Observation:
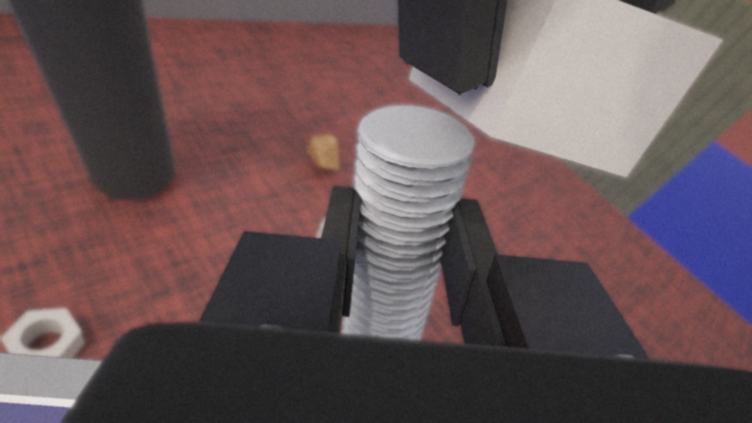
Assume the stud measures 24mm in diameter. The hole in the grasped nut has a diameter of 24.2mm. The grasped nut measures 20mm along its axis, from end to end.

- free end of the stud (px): (417,129)
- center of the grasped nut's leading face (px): (521,115)
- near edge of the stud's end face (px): (404,156)
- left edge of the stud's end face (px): (365,118)
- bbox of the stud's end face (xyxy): [362, 105, 471, 159]
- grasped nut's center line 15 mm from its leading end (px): (564,30)
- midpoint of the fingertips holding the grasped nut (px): (542,35)
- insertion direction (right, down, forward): [-0.10, 0.76, 0.64]
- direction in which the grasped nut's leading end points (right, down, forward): [-0.29, 0.80, 0.52]
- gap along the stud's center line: 7 mm
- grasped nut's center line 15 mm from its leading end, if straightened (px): (551,29)
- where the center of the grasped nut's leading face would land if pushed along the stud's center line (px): (511,145)
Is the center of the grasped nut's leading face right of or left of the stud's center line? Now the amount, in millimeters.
right, 18 mm
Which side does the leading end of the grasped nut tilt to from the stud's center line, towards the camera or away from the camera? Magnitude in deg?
towards, 10°
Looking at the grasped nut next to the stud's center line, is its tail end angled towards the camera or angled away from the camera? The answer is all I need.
away
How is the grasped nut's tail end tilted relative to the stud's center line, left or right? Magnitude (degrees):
right, 9°
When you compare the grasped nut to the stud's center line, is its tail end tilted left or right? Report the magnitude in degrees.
right, 9°
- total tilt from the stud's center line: 13°
